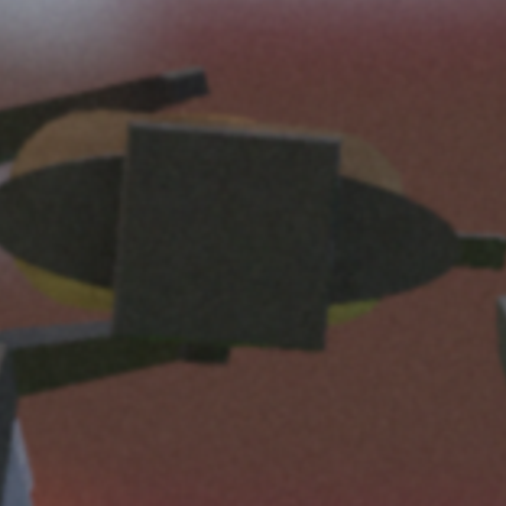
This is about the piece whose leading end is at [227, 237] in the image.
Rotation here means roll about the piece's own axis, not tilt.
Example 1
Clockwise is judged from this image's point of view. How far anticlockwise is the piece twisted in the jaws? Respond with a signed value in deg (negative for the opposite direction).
-19.0

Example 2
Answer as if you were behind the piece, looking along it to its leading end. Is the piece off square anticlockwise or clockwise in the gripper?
Anticlockwise

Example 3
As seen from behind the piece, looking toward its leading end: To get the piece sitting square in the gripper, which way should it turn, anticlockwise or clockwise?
Clockwise

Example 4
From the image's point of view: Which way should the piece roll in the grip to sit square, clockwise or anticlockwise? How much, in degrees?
19.0° anticlockwise
